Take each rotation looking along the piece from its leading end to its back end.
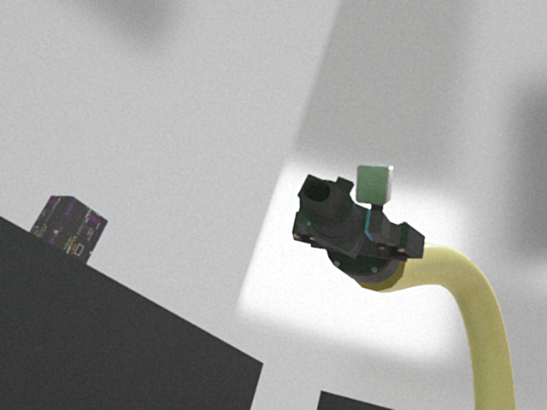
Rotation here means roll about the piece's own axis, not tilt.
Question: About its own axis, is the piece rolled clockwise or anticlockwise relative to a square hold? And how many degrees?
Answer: Clockwise, 17°
